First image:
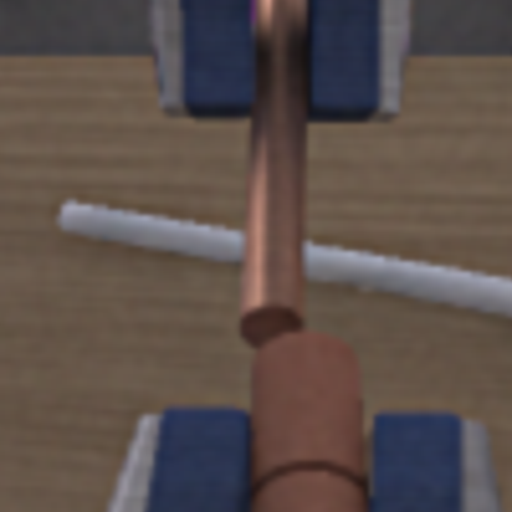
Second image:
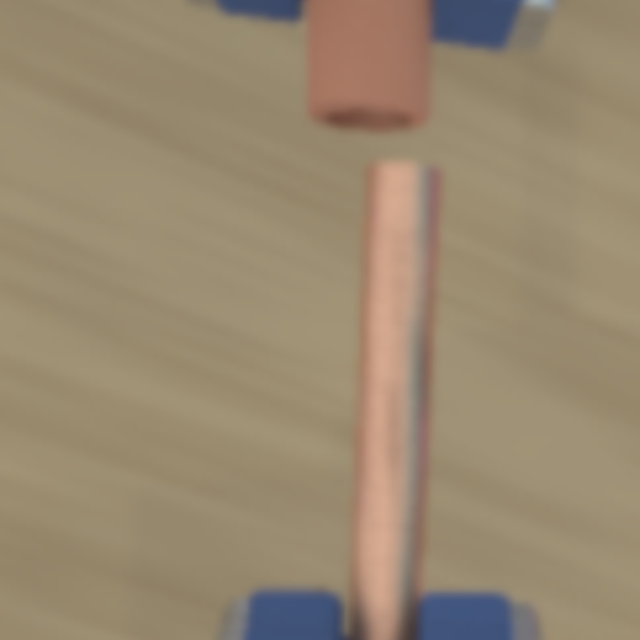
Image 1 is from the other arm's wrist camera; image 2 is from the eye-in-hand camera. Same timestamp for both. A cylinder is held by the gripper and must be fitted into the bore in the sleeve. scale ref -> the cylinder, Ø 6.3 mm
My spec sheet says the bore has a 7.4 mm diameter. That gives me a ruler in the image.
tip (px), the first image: [272, 328]
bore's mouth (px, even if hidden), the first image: [305, 367]
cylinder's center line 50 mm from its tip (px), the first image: [280, 49]
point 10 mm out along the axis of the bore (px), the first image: [303, 297]
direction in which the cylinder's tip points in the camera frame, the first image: [0.05, 0.73, -0.68]
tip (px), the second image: [403, 168]
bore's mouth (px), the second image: [367, 120]
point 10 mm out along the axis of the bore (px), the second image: [365, 244]
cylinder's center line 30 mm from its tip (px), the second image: [388, 532]
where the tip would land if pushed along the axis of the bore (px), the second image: [404, 118]
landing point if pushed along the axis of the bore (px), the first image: [272, 358]

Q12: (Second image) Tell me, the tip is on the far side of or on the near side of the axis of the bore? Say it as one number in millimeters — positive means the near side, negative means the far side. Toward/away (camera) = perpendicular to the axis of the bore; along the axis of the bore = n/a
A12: 1.4

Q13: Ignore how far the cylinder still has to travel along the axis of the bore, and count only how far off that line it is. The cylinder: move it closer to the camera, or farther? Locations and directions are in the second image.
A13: Farther

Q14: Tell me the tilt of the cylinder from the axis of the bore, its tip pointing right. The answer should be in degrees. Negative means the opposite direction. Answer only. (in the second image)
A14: 1

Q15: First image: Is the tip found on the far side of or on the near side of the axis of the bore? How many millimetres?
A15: near side, 1.4 mm

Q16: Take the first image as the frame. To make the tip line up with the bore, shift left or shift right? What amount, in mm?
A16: right, 3.1 mm

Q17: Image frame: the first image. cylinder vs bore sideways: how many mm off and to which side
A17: 3.1 mm, left
